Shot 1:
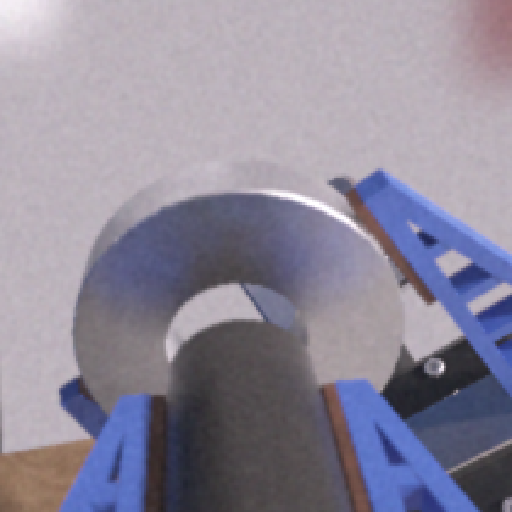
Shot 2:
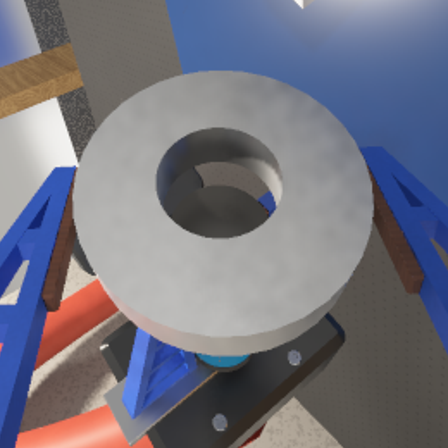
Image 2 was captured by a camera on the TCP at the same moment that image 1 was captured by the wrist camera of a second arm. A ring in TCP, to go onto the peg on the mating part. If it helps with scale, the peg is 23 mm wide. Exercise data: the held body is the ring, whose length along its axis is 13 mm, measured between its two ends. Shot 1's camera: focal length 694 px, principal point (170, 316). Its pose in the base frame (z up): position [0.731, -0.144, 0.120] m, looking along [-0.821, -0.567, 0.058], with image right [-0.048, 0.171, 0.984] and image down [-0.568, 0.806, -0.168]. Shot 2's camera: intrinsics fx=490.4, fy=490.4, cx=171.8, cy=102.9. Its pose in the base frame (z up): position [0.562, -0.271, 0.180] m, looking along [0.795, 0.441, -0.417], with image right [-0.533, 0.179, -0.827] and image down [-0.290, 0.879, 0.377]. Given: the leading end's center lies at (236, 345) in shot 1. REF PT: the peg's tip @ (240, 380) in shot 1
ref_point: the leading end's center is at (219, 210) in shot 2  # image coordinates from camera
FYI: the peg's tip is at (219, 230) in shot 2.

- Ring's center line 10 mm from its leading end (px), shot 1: (233, 313)
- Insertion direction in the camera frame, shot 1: [-0.02, 0.54, -0.84]
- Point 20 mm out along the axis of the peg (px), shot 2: (218, 185)
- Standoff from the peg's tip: 10 mm
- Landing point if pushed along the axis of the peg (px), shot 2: (219, 230)
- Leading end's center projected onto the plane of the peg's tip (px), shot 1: (240, 380)
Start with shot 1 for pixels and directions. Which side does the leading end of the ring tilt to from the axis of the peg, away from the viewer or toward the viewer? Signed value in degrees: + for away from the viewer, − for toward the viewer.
0
